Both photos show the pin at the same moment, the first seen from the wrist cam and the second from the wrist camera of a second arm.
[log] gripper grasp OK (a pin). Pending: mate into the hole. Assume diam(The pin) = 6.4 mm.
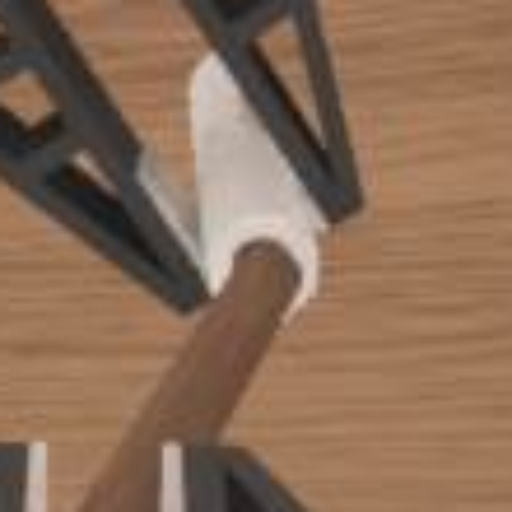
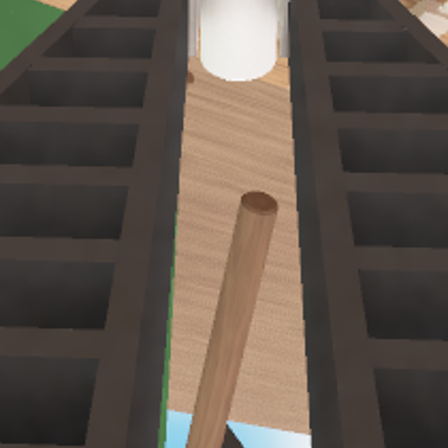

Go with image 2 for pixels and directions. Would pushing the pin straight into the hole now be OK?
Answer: Not yet. Swing the pin's rear end 9.9° to the right and 10.1° further from the camera, pivoting on its leading end. Shift the pin 4 mm to the left and 8 mm further from the camera. Then push it straight in.
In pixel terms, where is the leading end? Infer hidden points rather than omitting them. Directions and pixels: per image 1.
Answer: (269, 275)
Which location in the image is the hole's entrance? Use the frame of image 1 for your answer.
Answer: (263, 271)
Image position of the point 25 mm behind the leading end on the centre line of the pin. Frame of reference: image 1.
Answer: (215, 365)
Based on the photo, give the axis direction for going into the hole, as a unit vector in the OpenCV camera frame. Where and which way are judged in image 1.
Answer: [0.03, -0.43, 0.90]
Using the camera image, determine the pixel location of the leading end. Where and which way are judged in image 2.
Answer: (260, 200)
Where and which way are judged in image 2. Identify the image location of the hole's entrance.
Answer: (238, 59)
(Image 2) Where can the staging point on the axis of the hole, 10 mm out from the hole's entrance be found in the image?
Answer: (237, 107)
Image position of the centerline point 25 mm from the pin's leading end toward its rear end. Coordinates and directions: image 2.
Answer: (232, 319)
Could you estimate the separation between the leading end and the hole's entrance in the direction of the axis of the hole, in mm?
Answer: 23
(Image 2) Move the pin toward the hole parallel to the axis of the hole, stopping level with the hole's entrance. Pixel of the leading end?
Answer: (263, 89)
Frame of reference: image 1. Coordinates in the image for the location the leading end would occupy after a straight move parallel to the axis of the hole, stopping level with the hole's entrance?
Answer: (256, 194)
